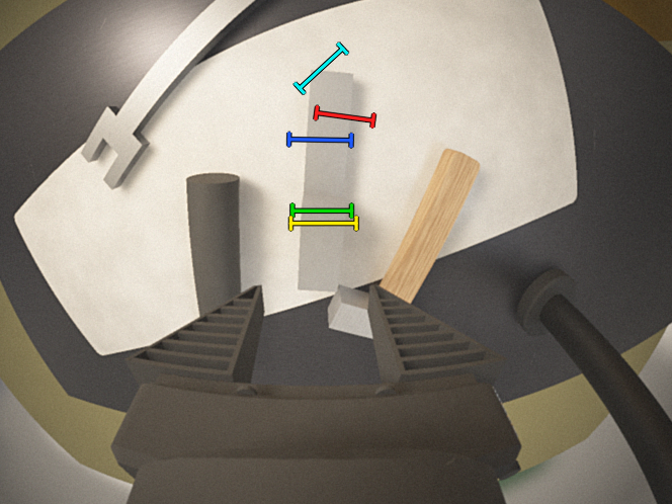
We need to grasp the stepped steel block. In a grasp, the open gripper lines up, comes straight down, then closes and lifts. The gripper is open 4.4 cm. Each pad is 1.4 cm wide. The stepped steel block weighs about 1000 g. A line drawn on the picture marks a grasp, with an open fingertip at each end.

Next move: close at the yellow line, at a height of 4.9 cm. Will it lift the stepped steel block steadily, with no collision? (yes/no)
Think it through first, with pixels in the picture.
Open fingertips: (290, 223) and (356, 223)
Way in: clear.
Between the pads: nothing. They close 0.6 cm short of it.
Answer: no
